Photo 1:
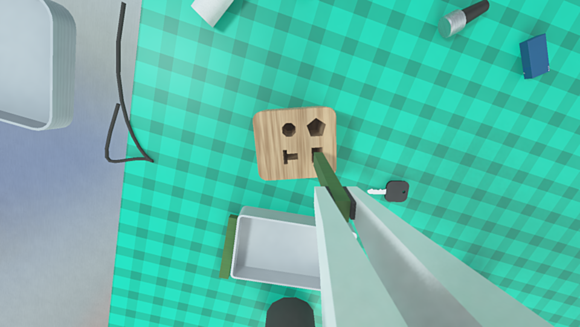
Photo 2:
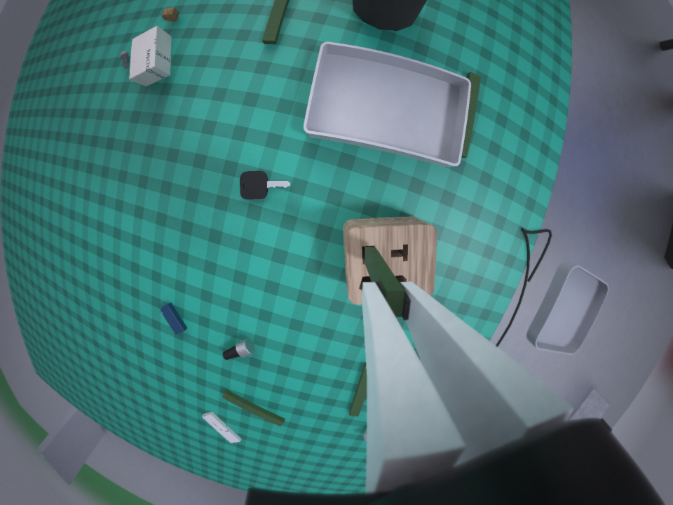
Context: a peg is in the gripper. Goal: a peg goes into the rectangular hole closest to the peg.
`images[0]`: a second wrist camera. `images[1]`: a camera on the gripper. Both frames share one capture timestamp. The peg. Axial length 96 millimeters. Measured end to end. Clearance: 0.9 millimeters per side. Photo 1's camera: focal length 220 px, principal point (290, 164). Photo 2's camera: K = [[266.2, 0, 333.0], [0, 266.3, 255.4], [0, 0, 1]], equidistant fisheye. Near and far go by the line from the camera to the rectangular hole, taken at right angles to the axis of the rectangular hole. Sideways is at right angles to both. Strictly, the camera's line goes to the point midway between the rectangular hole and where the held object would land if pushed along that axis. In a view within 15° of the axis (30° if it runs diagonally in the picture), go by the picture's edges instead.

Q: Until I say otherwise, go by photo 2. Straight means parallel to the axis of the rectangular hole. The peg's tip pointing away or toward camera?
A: away
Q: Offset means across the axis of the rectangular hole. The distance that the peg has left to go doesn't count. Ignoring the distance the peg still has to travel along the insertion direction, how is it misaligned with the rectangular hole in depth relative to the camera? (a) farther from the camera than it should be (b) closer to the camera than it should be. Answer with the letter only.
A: b
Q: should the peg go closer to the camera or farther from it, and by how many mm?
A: farther from the camera, 1.9 mm
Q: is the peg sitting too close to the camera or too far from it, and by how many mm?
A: too close to the camera, 1.9 mm
